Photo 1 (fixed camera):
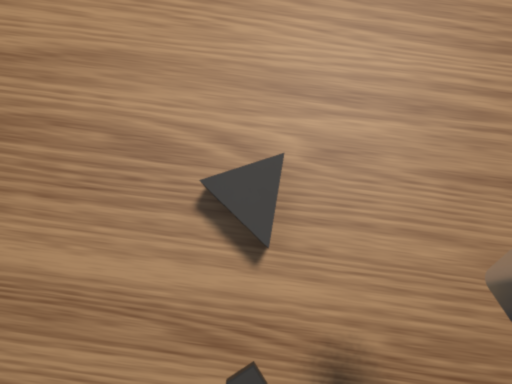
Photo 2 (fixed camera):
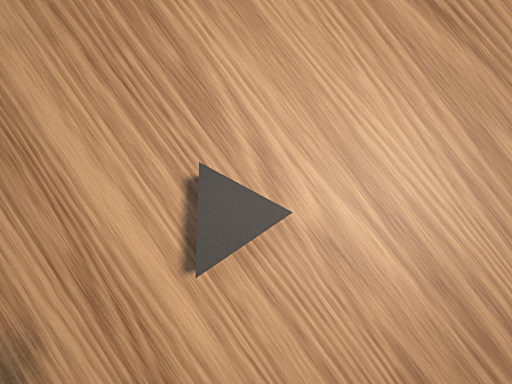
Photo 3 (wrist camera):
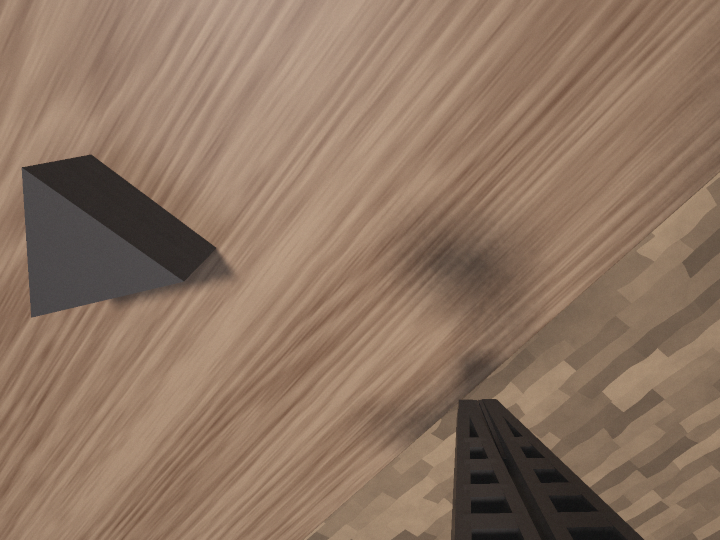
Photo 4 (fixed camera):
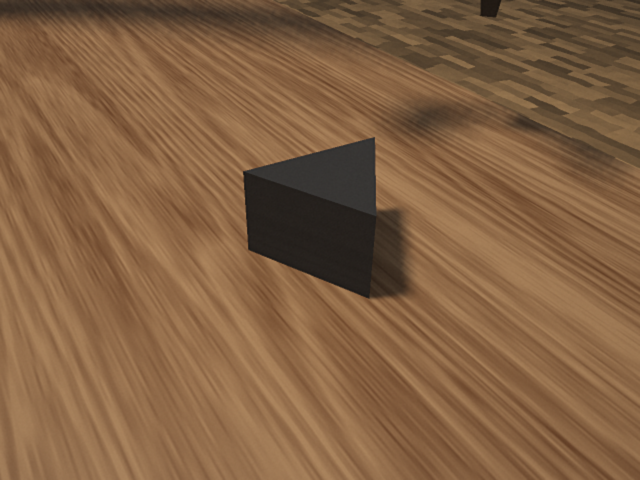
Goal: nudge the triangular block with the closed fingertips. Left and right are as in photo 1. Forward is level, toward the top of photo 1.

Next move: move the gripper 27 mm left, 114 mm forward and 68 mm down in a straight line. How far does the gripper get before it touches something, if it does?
About 97 mm
